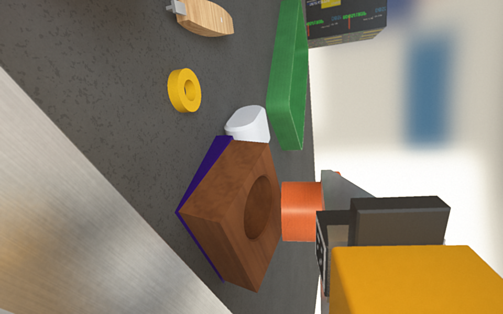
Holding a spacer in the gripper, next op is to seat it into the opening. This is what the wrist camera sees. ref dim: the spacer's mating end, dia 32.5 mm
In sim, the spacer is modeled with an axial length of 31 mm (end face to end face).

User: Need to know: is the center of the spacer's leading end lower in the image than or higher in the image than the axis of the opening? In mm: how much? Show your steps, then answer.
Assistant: Leading end at (282, 210), opening at (260, 207)
Gap along the axis ≈ 13.0 mm
Pushed straight in, it lands at (261, 206)
Its miss has a component of 1.7 px toward the top of the picture
Scale that way ≈ 1.74 px/mm
Offset = 1.7 / 1.74 = 1.0 mm
Final answer: higher, 1.0 mm
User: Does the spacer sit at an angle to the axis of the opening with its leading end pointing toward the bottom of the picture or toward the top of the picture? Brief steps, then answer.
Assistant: Leading end at (282, 210)
10 mm back along its center line: (300, 210)
If it were straight, that would be at (299, 214)
The difference has a component of 3.7 px toward the top of the picture
At about 1.84 px/mm, that's 3.7 / 1.84 = 2.0 mm
Its rear end leans asin(2.0 / 10) = 12° that way, so its leading end points toward the bottom of the picture
Final answer: down
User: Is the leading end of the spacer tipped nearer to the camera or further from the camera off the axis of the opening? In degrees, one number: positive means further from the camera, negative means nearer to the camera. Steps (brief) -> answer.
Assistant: If it were straight, the spacer would be seen about 71° from end-on
It's seen about 87° from end-on
Its rear end leans 87 - 71 = 16° further from the camera, so its leading end points nearer to the camera
Final answer: -16
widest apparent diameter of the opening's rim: 65 px
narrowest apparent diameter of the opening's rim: 26 px
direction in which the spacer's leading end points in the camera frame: [-0.99, 0.02, 0.16]
